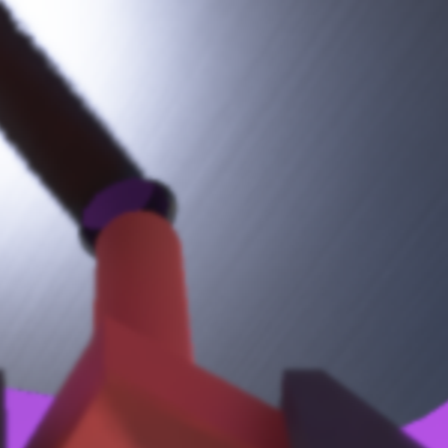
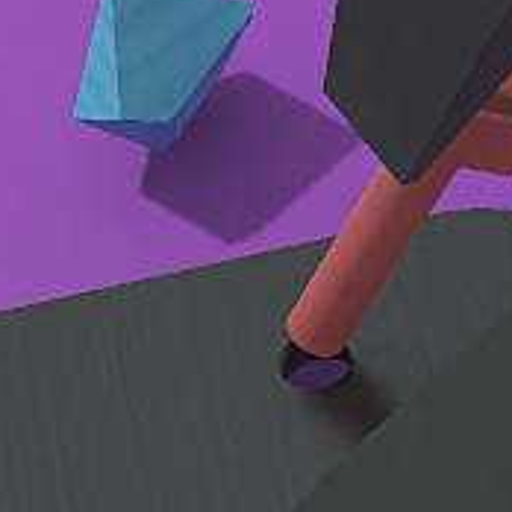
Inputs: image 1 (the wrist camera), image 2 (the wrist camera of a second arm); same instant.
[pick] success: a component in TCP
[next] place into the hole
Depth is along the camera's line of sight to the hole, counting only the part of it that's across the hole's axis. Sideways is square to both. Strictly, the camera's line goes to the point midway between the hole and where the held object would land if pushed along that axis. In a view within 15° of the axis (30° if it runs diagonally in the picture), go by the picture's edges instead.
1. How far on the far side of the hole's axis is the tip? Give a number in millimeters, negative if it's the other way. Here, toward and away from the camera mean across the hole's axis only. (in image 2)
0
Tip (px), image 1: (138,252)
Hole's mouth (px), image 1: (128,221)
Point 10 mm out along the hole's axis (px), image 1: (167,288)
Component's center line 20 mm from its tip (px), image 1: (141,335)
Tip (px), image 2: (316,331)
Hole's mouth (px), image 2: (316,359)
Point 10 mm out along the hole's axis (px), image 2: (305,306)
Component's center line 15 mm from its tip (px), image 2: (362,258)
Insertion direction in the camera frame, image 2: [0.00, 0.71, 0.71]
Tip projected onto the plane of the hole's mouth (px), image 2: (322,356)
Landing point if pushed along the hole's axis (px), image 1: (120,221)
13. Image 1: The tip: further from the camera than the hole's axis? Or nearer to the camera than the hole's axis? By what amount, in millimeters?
0 mm
